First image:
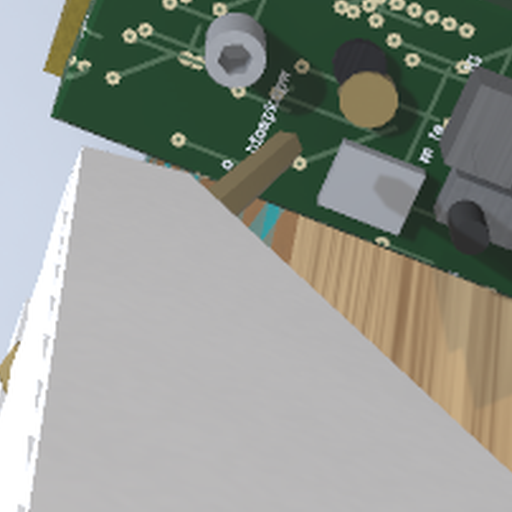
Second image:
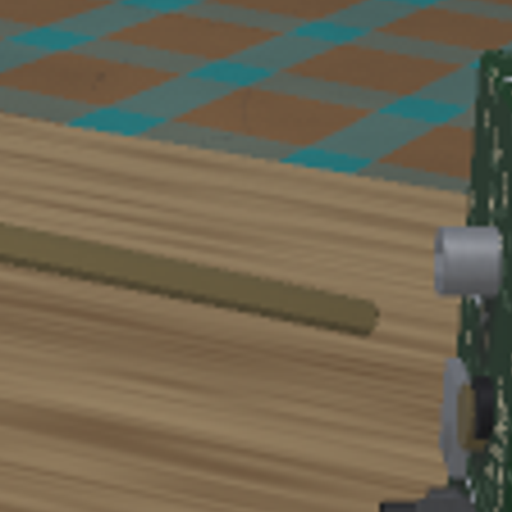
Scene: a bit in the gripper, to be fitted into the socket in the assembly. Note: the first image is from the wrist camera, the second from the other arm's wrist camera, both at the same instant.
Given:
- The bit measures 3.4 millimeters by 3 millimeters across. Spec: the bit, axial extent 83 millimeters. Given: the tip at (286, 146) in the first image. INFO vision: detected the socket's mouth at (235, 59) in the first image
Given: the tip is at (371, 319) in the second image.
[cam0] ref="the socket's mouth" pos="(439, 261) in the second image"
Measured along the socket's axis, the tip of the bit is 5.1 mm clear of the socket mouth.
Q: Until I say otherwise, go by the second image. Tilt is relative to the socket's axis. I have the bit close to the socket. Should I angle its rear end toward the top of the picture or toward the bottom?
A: Bottom
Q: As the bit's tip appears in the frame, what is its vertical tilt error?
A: Tip tilted down
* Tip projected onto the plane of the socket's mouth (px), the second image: (426, 320)
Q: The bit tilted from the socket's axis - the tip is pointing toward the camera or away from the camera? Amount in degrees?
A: 17.5° away
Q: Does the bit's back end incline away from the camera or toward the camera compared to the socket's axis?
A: Toward
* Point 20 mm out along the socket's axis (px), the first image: (232, 146)
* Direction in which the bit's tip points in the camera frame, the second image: [0.85, 0.25, 0.46]
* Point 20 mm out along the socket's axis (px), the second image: (215, 259)
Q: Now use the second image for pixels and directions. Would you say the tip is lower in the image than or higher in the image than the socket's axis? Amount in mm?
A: 5.4 mm lower
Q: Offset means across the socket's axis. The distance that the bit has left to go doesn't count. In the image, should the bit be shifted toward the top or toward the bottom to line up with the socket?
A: Toward the top
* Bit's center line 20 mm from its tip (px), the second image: (169, 278)
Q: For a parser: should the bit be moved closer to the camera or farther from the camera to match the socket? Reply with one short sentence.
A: It should be moved closer to the camera.
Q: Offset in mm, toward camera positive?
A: -7.1 mm
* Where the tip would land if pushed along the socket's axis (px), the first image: (285, 125)
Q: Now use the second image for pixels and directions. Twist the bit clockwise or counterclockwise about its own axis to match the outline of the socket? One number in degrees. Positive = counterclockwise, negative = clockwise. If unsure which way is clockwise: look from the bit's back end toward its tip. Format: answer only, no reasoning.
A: 13.1
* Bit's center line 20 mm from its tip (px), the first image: (250, 178)
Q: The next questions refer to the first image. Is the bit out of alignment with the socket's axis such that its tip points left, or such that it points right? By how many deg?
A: 10.3° right
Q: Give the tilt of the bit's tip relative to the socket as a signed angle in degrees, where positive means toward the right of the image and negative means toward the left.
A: +10.3°
